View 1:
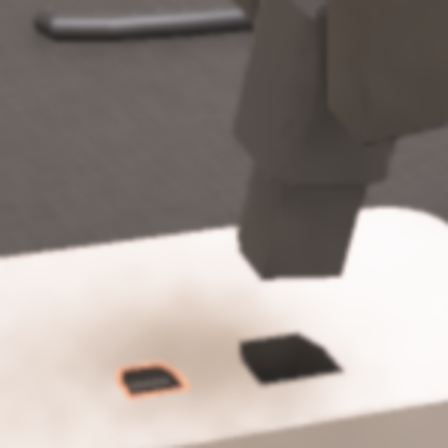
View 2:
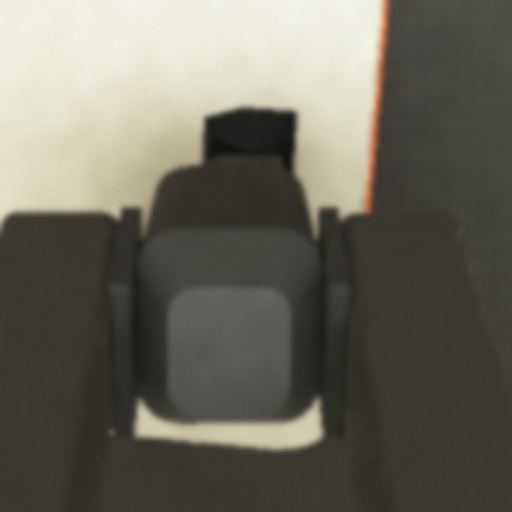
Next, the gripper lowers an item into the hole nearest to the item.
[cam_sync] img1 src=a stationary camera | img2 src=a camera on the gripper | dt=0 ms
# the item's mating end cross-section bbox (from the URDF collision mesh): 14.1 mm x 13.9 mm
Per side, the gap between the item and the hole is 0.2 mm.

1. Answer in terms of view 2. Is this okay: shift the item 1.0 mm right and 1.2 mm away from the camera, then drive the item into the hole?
Not yet. That move goes the wrong way. Swing the item's rear end 4 degrees left and 9 degrees away from the camera, pivoting on its leading end. Turn it 3 degrees clockwise, as seen from its rear end. Move the item 1.0 mm right and 1.2 mm towards the camera. Then push it straight in.
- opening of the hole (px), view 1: [286, 357]
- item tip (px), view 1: [282, 256]
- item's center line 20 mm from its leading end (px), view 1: [312, 140]
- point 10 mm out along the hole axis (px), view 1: [289, 301]
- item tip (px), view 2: [230, 205]
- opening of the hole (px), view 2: [248, 151]
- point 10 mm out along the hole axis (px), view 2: [243, 177]
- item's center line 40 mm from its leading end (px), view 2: [229, 316]
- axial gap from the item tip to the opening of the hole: 17.3 mm
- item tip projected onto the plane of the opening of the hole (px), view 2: [240, 156]
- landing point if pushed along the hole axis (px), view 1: [277, 355]

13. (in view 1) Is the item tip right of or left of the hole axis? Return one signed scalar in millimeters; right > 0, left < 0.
-1.4

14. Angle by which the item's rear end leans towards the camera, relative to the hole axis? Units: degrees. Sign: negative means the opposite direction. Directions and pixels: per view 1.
1

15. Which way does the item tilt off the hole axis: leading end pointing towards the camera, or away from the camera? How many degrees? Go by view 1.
away, 1 degree
